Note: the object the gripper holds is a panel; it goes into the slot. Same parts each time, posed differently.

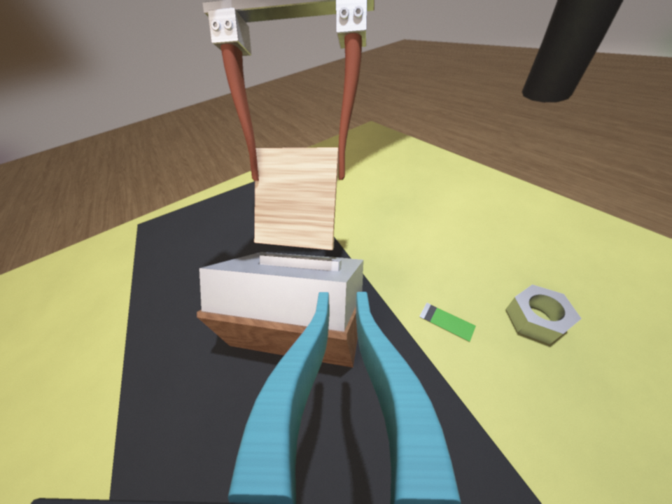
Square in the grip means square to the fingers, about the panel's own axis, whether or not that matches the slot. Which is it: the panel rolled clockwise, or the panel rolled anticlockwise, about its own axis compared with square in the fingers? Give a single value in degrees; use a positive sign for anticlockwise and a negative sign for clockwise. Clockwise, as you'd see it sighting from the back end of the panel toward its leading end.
-8
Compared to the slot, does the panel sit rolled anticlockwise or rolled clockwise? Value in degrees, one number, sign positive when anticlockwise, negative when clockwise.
-1
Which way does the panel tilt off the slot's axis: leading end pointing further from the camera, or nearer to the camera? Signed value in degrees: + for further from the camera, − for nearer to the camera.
0
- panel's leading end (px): (292, 245)

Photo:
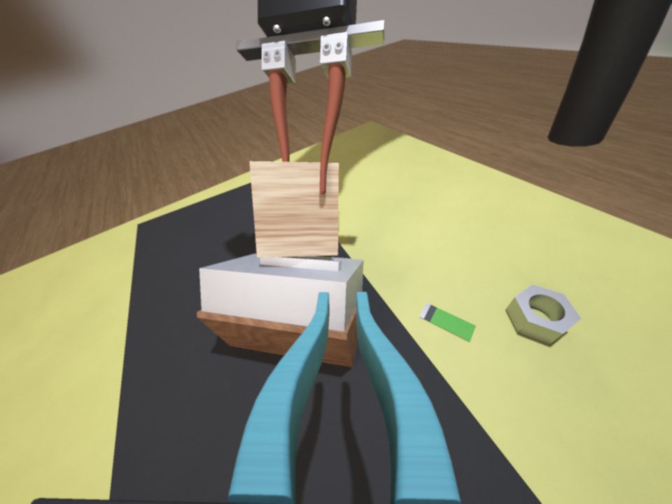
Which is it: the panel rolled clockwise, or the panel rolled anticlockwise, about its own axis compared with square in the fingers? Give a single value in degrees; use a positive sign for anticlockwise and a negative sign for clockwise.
21
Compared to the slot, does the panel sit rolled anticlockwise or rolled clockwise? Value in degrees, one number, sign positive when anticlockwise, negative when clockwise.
21
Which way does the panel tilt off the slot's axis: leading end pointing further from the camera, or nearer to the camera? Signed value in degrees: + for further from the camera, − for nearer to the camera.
6
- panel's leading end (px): (298, 255)

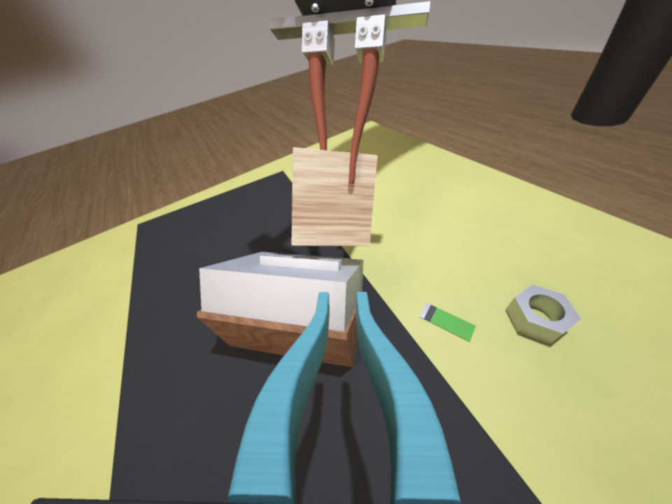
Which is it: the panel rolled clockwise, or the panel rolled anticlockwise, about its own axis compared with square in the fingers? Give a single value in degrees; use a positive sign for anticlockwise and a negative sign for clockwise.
26
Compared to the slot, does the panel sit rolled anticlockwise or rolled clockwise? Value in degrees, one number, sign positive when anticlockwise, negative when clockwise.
26
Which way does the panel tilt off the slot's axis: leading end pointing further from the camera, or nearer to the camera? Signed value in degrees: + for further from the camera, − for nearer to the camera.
4
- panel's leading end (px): (331, 245)

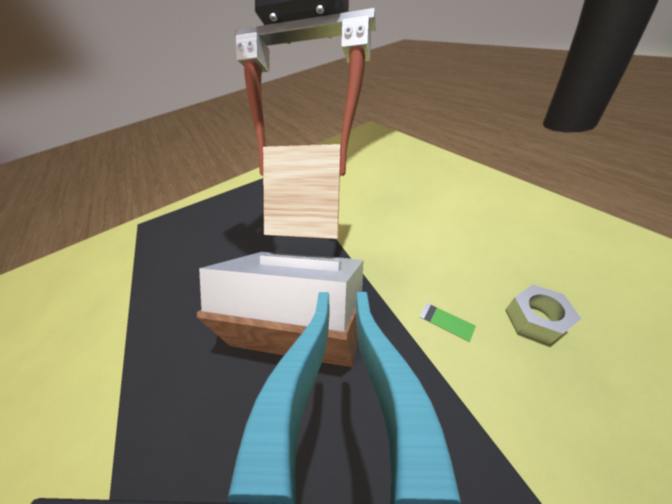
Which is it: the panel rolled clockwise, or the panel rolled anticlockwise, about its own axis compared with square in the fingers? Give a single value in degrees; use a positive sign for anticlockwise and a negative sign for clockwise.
0
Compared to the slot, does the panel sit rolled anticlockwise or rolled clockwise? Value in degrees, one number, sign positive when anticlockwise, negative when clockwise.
0
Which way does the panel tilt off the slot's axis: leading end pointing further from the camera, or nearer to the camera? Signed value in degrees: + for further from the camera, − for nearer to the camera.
0
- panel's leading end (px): (300, 236)

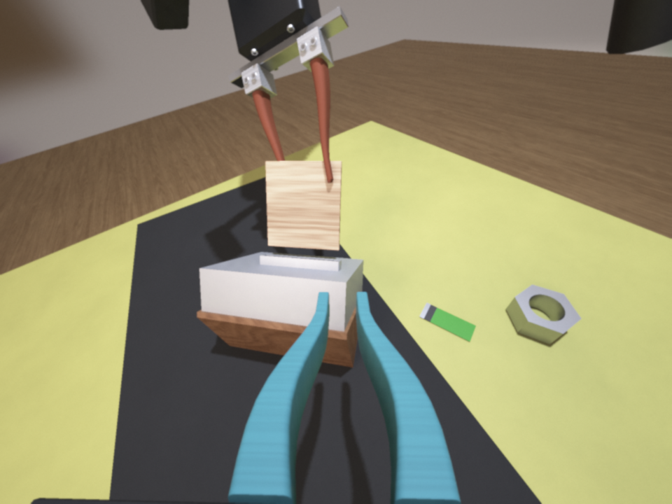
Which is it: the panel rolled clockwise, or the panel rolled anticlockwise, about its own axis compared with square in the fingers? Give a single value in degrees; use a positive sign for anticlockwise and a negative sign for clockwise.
13
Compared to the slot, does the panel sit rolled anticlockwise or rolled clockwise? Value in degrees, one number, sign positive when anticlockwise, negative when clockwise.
2
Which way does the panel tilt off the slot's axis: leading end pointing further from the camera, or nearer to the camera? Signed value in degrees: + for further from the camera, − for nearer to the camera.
3
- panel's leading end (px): (303, 247)

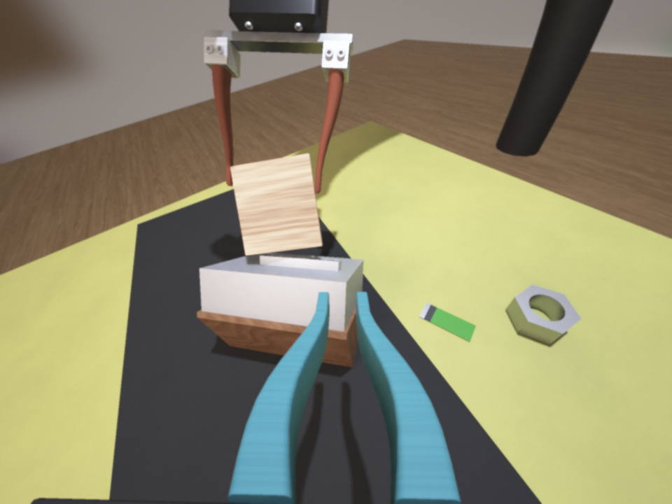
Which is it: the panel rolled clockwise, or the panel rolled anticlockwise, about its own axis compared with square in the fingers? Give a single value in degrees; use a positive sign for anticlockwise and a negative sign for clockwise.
0
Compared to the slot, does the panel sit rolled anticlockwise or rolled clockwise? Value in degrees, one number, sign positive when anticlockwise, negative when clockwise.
8
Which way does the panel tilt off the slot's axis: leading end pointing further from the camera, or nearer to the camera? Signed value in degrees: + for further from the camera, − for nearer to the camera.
-4
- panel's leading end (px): (283, 250)

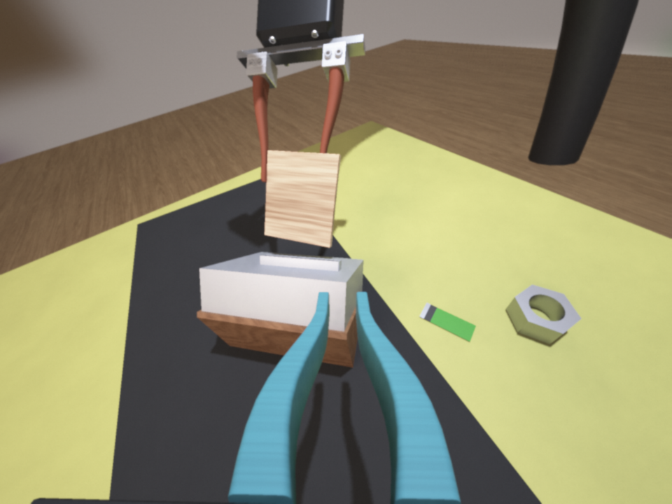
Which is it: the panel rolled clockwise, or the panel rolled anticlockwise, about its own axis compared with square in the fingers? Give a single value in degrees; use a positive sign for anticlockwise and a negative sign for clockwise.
-8
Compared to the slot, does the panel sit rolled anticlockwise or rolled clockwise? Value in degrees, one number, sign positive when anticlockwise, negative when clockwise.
-8
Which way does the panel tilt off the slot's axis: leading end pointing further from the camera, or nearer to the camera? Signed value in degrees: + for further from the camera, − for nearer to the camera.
6
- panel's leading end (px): (296, 240)
